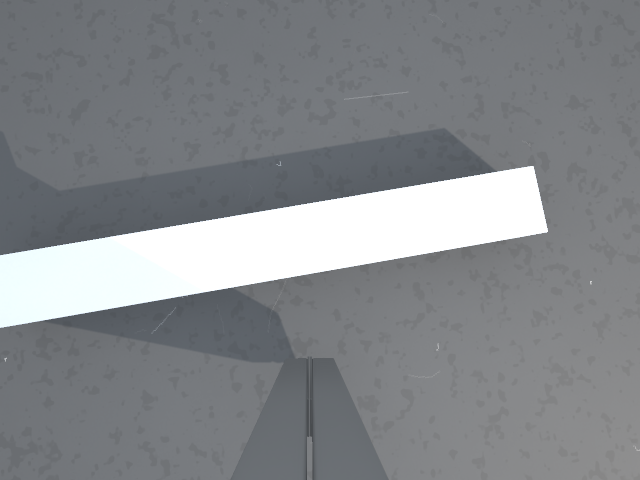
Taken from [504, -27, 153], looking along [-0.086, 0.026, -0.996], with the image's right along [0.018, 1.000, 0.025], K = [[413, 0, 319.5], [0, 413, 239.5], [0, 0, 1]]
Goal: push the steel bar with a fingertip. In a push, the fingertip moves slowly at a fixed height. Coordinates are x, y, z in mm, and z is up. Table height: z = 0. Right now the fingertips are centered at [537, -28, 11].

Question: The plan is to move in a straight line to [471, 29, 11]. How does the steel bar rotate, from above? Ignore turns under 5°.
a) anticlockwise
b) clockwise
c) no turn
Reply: a
